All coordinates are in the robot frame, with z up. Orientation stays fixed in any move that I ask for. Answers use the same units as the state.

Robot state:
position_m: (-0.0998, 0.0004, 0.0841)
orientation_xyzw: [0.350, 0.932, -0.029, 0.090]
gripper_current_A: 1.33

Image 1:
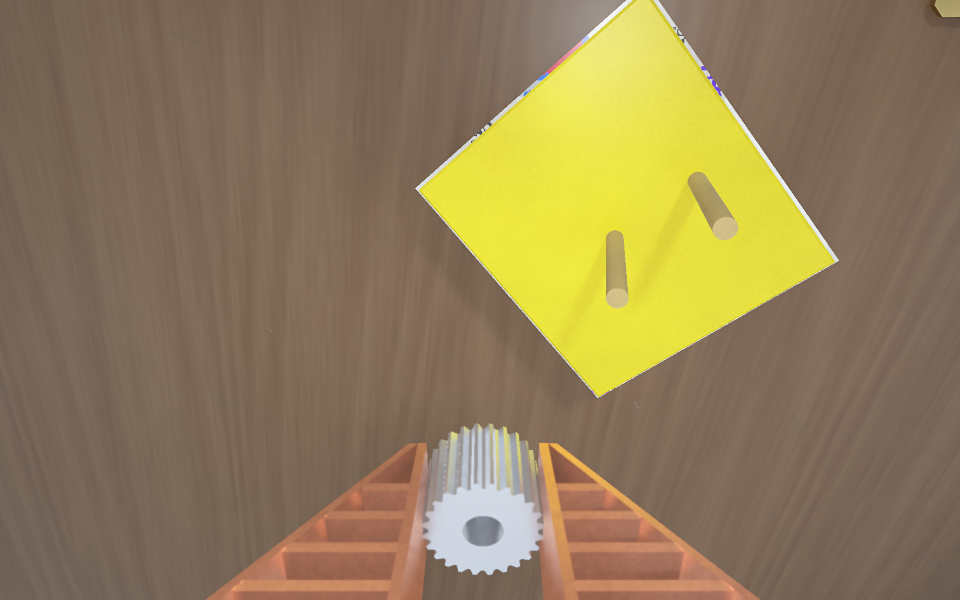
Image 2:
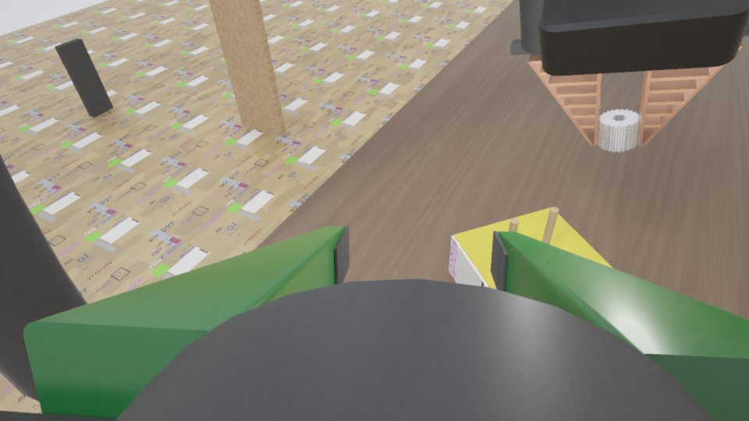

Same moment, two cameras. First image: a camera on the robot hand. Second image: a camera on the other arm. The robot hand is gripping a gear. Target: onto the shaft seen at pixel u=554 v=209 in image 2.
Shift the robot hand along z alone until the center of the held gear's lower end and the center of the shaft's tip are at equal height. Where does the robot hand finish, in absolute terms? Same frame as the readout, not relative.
(-0.0998, 0.0004, 0.0419)
